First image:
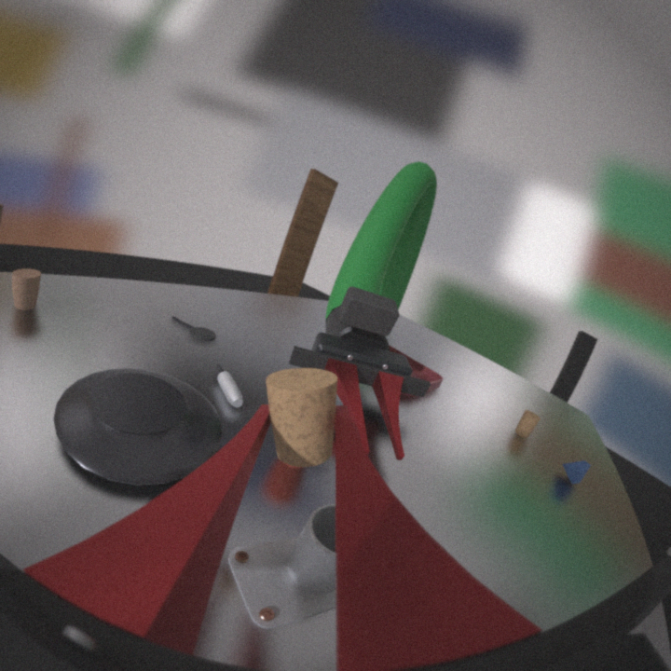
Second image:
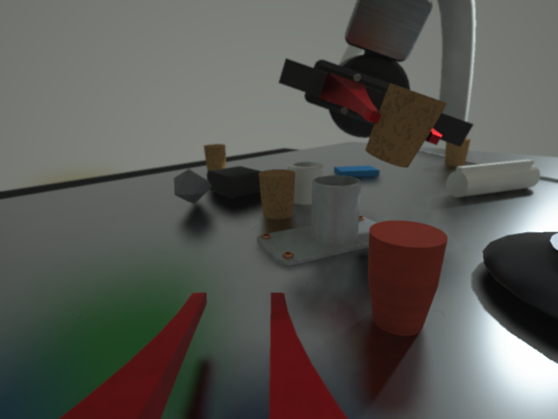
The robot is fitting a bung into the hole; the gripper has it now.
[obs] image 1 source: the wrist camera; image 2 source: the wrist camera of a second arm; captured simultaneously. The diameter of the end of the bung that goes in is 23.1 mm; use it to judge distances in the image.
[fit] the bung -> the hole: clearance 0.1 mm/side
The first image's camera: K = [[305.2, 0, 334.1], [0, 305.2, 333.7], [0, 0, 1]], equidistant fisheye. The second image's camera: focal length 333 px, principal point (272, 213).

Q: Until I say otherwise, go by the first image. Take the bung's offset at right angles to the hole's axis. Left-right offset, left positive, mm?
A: 25.8 mm
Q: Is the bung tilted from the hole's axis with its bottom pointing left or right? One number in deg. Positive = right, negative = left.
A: +21
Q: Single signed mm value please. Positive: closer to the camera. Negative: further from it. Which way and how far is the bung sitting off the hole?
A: -14.0
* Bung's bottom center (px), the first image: (304, 451)
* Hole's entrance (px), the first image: (343, 529)
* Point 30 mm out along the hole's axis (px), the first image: (377, 474)
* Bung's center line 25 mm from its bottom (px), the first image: (302, 390)
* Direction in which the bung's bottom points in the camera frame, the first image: [0.00, 0.98, 0.17]
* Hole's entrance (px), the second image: (336, 180)
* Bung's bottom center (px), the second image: (386, 157)
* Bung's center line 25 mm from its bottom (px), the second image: (412, 103)
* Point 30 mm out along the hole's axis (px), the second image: (338, 122)
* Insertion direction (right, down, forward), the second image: [0.02, 0.95, 0.32]
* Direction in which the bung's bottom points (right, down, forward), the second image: [-0.30, 0.85, 0.43]
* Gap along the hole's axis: 15.3 mm
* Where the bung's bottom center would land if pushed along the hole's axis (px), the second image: (383, 190)
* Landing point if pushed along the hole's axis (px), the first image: (293, 478)
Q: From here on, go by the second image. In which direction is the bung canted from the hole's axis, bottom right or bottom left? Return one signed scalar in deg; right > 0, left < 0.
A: -20
